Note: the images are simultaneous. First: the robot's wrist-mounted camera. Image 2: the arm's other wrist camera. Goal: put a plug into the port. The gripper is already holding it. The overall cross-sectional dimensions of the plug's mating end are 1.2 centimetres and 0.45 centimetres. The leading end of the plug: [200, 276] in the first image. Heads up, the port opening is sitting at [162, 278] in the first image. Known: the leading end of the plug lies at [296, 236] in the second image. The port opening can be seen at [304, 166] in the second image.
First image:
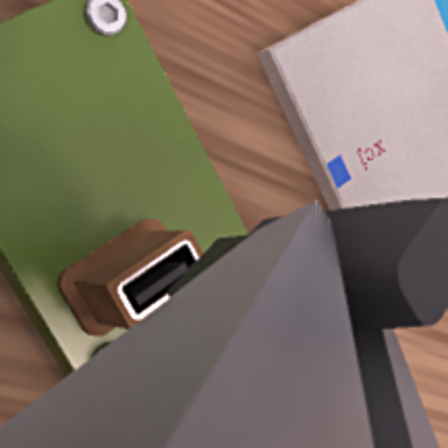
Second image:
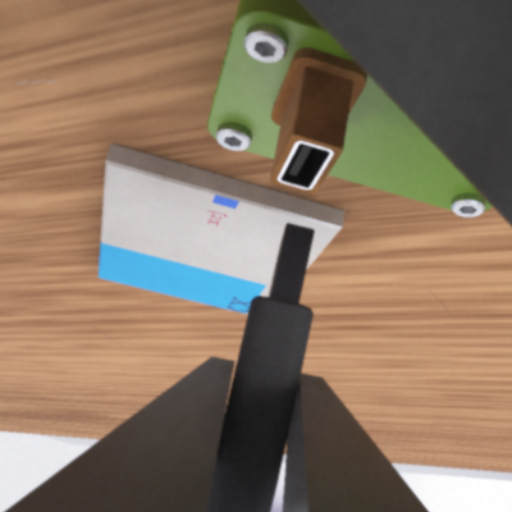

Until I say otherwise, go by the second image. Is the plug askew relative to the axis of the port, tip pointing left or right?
right
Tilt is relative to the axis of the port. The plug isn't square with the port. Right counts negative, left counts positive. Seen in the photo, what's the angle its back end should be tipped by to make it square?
-2°
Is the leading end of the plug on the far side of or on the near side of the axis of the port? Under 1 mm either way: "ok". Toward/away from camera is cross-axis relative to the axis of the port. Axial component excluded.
ok
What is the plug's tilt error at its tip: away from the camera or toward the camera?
The tip is off by 8° toward the camera.
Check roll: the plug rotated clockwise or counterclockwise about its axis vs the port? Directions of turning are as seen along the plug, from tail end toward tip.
counterclockwise
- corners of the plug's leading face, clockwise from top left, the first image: [217, 237], [234, 260], [182, 317], [164, 292]
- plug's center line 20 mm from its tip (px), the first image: [295, 269]
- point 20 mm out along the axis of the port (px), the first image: [228, 283]
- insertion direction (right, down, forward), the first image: [-0.64, 0.07, 0.76]
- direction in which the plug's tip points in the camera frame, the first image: [-0.74, 0.13, 0.66]
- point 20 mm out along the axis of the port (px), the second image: [284, 277]
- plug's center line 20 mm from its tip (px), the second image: [269, 359]
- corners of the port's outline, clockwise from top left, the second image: [299, 142], [331, 151], [308, 188], [279, 180]
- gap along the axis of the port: 13 mm
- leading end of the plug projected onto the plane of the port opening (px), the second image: [308, 168]
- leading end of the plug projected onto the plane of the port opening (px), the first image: [160, 273]
